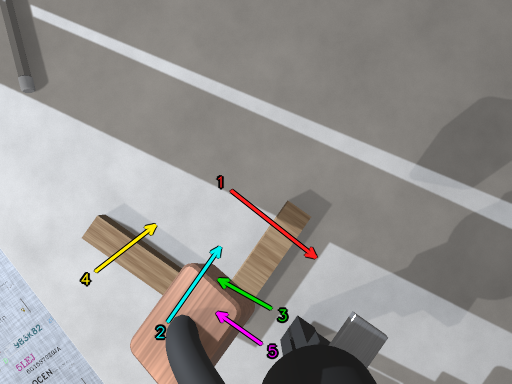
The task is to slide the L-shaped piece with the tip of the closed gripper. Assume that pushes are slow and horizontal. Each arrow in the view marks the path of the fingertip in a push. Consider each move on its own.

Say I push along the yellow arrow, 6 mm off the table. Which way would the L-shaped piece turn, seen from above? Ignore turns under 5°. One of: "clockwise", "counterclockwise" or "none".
clockwise

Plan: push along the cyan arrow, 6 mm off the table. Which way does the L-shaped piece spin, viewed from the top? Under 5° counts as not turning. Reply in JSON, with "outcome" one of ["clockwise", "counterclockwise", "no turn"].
{"outcome": "no turn"}

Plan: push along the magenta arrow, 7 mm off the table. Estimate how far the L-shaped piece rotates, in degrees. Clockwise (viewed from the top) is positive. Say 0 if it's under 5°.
6
